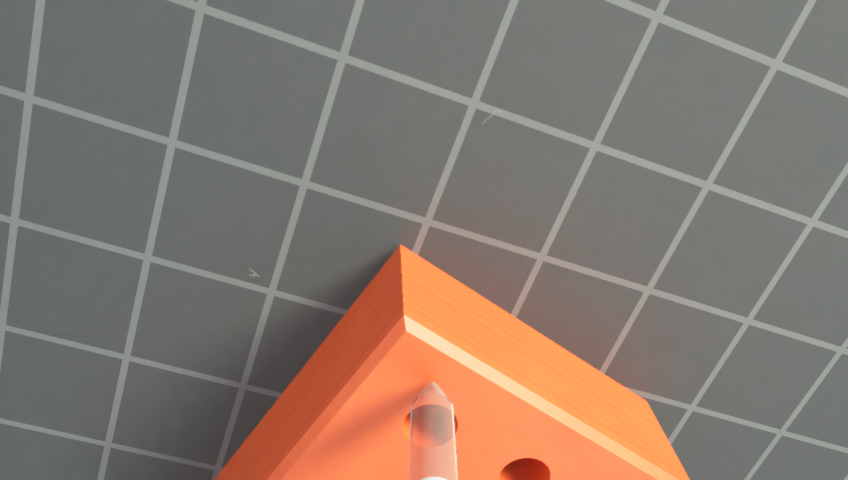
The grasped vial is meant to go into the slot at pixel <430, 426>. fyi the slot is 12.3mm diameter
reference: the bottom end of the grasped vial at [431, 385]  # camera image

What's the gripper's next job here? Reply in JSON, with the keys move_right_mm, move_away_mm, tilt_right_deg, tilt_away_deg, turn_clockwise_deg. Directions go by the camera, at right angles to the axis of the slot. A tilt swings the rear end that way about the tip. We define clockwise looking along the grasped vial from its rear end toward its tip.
{"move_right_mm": -1.1, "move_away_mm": 11.2, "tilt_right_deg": 3, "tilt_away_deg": 0, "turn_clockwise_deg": 0}
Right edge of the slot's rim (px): [457, 423]
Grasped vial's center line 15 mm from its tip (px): [432, 433]
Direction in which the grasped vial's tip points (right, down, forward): [0.00, -0.43, 0.90]
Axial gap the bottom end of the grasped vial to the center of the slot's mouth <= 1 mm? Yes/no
Yes
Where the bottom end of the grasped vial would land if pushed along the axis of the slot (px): [431, 385]
